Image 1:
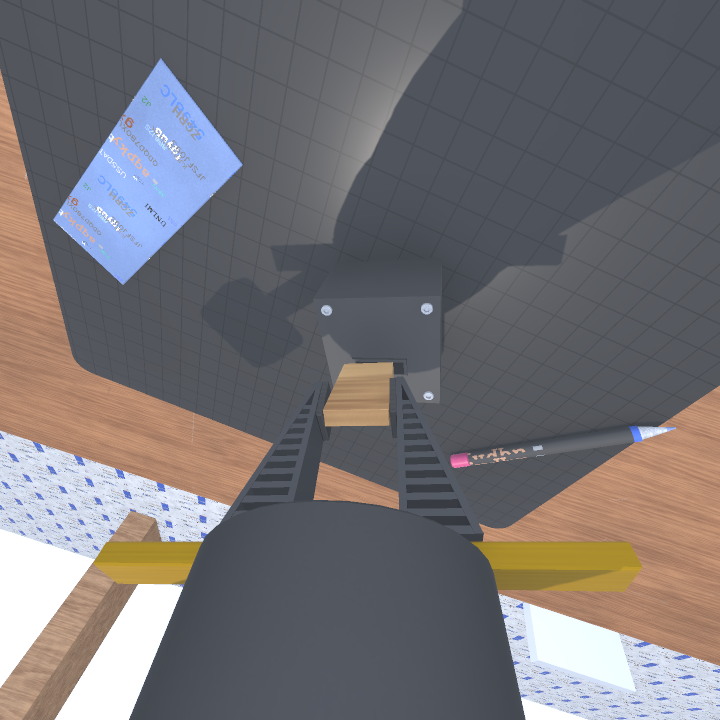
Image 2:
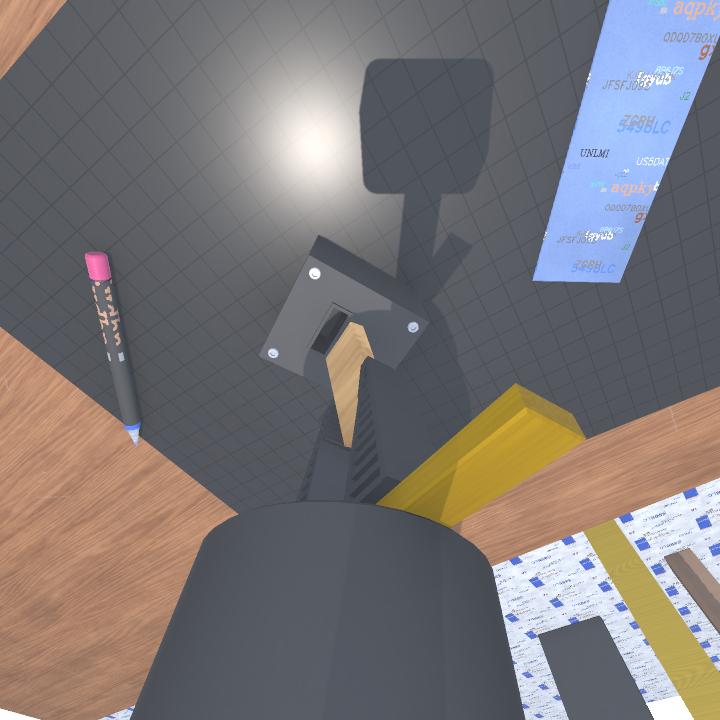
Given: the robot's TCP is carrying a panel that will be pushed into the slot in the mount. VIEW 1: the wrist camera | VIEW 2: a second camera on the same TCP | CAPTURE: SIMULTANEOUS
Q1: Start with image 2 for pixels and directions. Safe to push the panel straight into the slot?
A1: Not yet. Tilt the panel's tail end 14° left and 13° towards the camera, pivoting on its leading end. Shift the panel 7.0 mm left. Then guide it straight in.
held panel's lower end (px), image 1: [368, 369]
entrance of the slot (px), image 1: [379, 368]
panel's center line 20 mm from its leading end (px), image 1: [364, 386]
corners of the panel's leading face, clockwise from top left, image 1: [344, 363], [393, 362], [393, 374], [345, 376]
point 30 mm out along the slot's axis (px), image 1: [368, 412]
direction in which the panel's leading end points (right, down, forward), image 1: [0.12, -0.33, 0.94]
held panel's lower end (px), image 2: [343, 342]
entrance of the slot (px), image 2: [329, 332]
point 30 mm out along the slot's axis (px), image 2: [323, 366]
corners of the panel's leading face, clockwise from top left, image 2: [350, 321], [362, 325], [337, 361], [325, 358]
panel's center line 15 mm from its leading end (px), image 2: [350, 366]
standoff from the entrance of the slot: 9.0 mm
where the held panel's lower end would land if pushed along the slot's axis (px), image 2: [344, 333]
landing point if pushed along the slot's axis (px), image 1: [372, 357]
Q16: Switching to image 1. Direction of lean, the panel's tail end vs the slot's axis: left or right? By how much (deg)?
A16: 1° right
